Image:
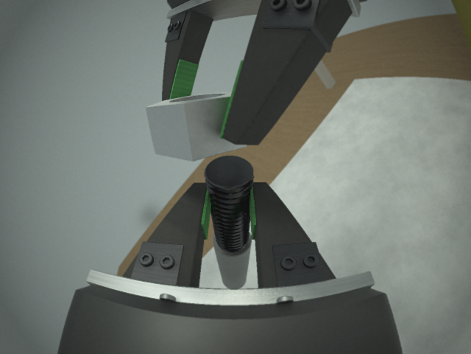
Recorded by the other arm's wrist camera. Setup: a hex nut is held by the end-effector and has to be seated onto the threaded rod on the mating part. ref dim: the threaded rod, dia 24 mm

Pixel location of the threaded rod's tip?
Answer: (228, 169)
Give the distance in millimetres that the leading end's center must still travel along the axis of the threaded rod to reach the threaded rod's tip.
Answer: 12 mm
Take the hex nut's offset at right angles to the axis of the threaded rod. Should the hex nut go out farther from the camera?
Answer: No
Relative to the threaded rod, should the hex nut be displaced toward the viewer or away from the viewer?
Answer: Toward the viewer
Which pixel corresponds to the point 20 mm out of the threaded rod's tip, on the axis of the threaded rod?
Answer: (227, 131)
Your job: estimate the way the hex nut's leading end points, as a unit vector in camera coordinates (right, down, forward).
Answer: [0.07, 0.87, 0.48]
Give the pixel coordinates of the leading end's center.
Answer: (202, 141)
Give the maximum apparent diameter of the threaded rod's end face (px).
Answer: 47 px
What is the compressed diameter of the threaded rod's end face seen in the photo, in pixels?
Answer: 31 px
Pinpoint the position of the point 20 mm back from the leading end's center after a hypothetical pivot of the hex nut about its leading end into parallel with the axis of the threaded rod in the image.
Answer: (198, 100)
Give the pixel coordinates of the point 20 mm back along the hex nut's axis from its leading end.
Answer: (197, 97)
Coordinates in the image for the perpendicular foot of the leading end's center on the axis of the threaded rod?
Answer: (228, 148)
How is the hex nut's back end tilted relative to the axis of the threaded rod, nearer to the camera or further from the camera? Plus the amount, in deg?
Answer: further, 14.9°
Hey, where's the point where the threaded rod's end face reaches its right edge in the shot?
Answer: (251, 167)
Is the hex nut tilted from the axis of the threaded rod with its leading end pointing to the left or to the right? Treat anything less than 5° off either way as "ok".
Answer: ok
